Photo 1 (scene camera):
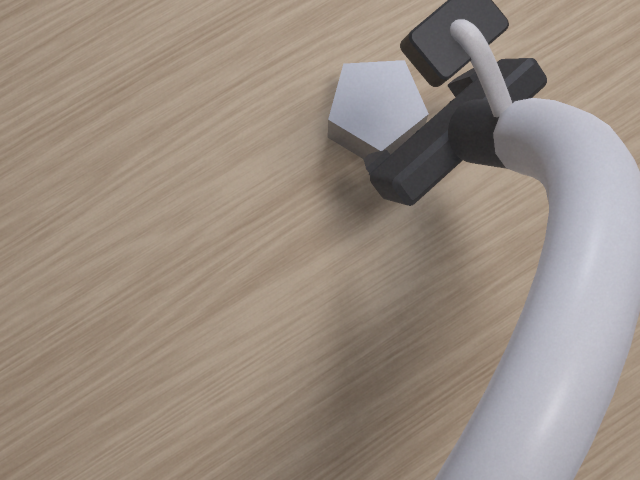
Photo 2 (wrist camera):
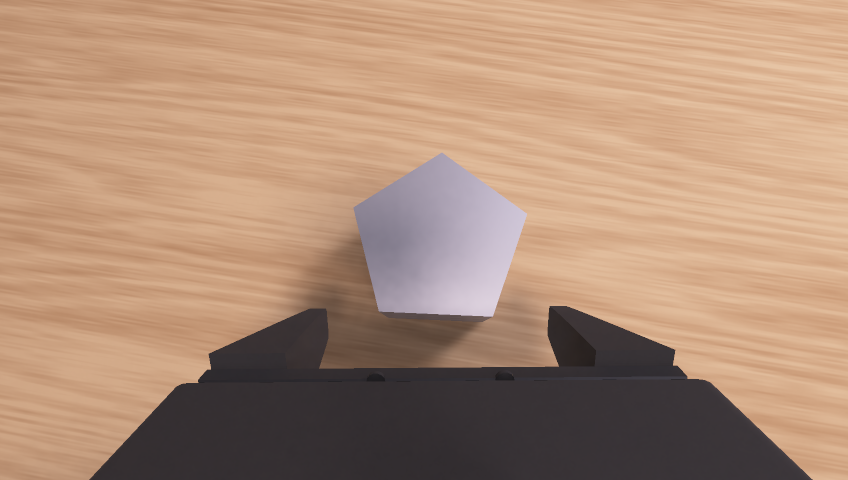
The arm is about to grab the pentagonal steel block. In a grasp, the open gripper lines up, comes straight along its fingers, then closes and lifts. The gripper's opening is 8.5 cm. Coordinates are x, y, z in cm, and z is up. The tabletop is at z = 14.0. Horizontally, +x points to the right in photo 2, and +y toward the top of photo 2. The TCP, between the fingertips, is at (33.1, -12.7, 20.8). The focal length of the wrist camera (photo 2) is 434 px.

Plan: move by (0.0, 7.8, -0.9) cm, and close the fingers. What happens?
The fingers miss it, and close on air.

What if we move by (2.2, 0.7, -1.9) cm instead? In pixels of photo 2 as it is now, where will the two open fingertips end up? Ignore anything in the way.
(390, 307) and (588, 305)

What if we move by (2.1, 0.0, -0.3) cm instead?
(382, 322) and (600, 320)
